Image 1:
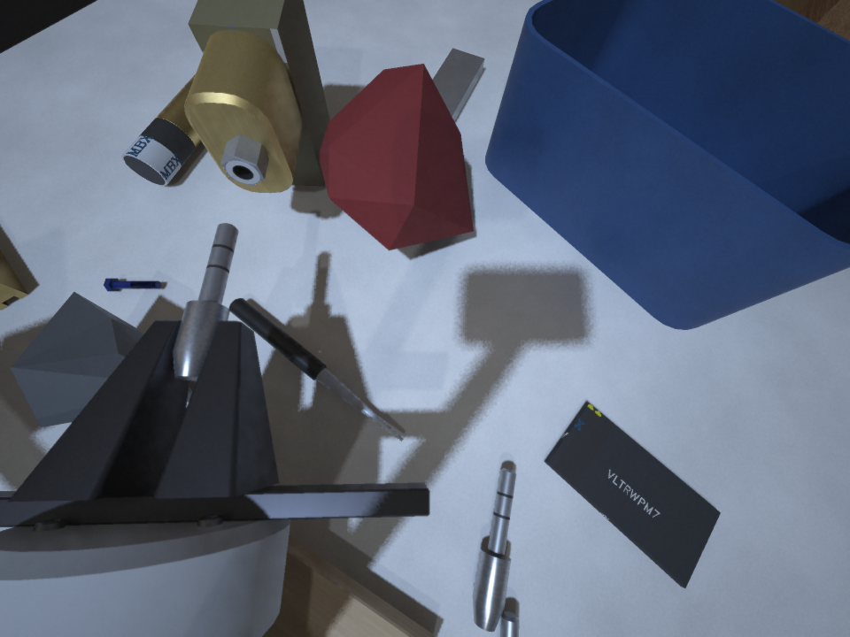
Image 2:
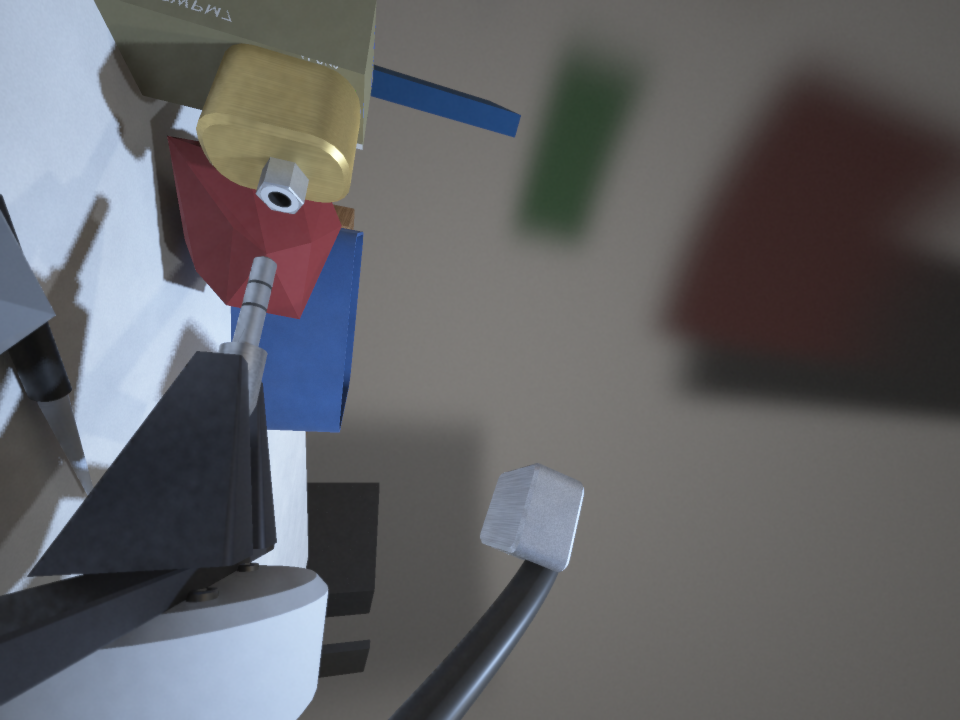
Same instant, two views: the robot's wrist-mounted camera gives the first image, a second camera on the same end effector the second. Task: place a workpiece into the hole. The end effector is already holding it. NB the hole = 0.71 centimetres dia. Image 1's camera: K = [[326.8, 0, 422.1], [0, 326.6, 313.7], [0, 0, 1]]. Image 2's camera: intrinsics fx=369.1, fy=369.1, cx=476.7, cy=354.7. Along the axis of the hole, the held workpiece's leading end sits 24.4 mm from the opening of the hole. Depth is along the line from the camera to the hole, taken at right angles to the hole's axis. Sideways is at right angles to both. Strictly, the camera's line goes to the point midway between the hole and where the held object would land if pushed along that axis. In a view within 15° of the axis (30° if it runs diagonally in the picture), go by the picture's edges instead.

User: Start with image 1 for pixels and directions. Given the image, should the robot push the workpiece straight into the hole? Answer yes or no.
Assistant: Yes. It's lined up and straight, so push it straight in.
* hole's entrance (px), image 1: (243, 172)
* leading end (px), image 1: (228, 226)
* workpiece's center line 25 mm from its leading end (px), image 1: (212, 293)
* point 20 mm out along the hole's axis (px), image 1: (232, 216)
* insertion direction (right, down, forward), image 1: [-0.01, -0.93, 0.37]
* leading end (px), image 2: (266, 260)
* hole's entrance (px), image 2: (279, 199)
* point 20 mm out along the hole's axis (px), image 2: (267, 248)
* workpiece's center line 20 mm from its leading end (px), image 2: (251, 318)
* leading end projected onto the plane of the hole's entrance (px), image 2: (280, 199)
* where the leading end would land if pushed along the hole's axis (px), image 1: (242, 172)
